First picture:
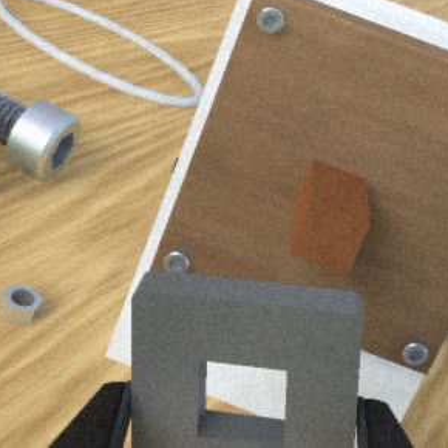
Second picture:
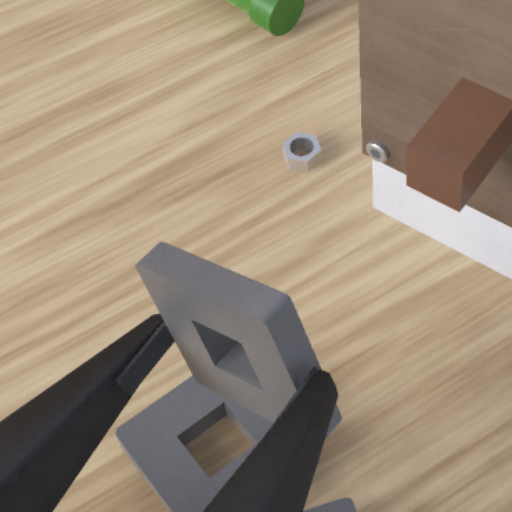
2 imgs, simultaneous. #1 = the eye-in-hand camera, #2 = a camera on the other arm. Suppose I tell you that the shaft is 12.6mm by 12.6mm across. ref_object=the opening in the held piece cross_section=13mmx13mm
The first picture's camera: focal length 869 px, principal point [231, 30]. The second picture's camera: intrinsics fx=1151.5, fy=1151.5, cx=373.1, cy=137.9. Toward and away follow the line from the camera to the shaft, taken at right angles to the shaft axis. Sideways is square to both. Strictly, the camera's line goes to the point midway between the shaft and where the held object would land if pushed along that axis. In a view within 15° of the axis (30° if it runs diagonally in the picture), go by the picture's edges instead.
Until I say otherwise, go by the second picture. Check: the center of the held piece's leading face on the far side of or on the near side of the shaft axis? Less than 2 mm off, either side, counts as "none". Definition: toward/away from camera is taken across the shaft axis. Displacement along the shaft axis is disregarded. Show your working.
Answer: The second picture: leading end at [251, 329], shaft at [433, 179]
The first picture: leading end at [247, 378], shaft at [329, 239]
Let g be the gap along the axis, d the offset away from the second picture's camera, and s the offset to the right in the second picture
s ≈ -9.3 mm
In the second picture it looks 42.0 mm out along the axis: 0.84 g + 0.53 d + 0.01 s = 42.0
In the first picture it looks -12.6 mm across the axis (right is positive): -0.68 d + 0.73 s = -12.6
Solving: g = 44.7 mm, d = 8.5 mm
So: Far side
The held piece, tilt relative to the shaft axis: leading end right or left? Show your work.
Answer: Leading end at [251, 329]
10 mm back along its center line: [214, 368]
If it were straight, that would be at [217, 371]
The difference has a component of 4.0 px left
At about 5.63 px/mm, that's 4.0 / 5.63 = 0.7 mm
Its back end leans asin(0.7 / 10) = 4° that way, so its leading end points right
So: Right
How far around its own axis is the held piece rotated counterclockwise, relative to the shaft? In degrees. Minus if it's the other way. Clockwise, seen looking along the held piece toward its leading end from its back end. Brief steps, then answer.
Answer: Across its leading end, its midline runs from [189, 301] to [319, 361]
Matched to the shaft, that would run from [182, 283] to [324, 379]
So it's rolled about 19° counterclockwise
So: 19
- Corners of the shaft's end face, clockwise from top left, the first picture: [311, 202], [370, 224], [346, 275], [289, 254]
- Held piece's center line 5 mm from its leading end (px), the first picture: [243, 398]
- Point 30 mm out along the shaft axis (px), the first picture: [329, 327]
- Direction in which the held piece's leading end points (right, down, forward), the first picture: [0.16, -0.22, 0.96]
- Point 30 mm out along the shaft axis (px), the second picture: [348, 289]
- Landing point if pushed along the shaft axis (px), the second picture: [382, 168]
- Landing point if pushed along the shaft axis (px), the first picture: [267, 237]
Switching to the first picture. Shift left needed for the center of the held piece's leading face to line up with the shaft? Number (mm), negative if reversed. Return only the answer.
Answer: -12.6
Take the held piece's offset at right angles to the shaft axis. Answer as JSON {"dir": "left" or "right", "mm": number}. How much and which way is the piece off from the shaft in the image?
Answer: {"dir": "left", "mm": 12.6}
